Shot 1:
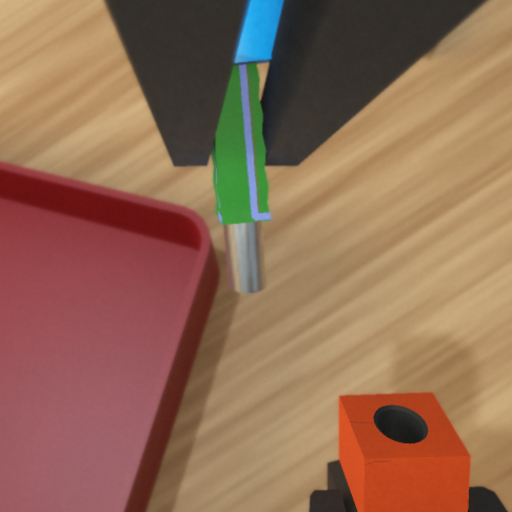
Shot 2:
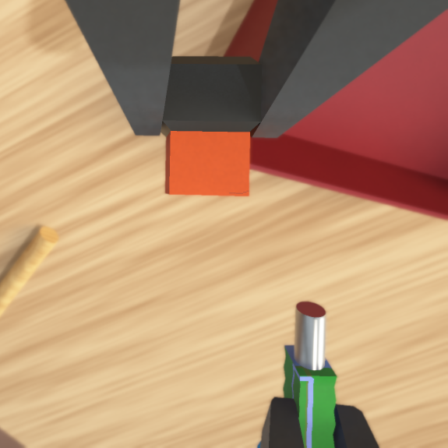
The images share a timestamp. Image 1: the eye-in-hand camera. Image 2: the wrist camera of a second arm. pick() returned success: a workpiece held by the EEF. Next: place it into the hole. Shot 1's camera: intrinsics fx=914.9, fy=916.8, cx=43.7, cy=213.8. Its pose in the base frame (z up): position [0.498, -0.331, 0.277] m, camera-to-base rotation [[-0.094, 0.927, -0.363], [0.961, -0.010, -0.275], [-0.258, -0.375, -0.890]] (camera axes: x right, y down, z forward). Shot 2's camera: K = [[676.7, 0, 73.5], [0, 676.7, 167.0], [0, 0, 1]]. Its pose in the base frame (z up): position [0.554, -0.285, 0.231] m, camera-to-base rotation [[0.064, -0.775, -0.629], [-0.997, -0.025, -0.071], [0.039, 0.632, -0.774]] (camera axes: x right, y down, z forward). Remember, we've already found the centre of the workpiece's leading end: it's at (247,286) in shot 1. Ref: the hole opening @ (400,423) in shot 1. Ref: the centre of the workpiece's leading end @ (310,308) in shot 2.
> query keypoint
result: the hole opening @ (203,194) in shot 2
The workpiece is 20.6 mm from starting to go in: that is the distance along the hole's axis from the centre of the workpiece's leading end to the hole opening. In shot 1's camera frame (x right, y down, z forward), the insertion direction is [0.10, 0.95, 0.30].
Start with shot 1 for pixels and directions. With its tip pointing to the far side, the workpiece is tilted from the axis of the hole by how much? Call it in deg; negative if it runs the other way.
-11

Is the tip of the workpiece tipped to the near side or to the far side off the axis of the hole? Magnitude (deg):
11 deg to the near side

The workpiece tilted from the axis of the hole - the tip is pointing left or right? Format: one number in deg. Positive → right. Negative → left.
4

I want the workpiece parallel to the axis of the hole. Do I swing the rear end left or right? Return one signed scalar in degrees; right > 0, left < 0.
4

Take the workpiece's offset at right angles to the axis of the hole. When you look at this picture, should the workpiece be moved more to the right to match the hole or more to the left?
right

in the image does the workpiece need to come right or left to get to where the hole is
right
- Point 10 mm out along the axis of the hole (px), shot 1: (401,359)
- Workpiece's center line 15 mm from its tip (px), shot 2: (308,384)
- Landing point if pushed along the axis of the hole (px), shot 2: (312,197)
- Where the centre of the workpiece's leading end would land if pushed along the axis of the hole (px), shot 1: (252,416)
